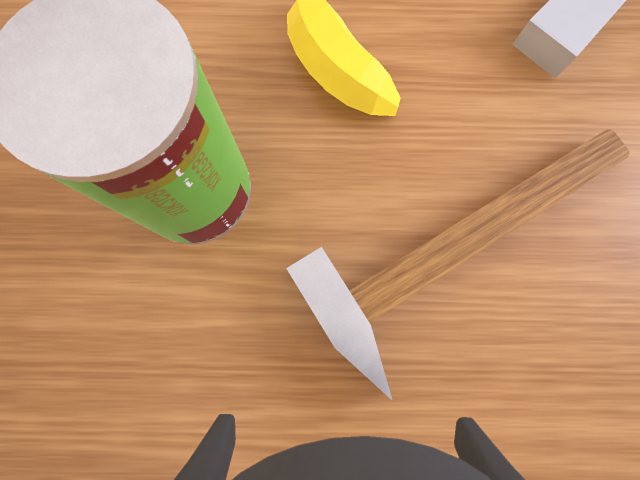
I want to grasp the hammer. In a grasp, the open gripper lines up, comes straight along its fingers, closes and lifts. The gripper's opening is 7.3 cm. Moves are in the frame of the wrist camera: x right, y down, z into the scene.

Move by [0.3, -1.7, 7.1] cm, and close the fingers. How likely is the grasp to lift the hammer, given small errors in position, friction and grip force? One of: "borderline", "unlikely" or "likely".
unlikely

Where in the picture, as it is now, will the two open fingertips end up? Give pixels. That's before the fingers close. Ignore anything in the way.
[268, 333] and [416, 335]
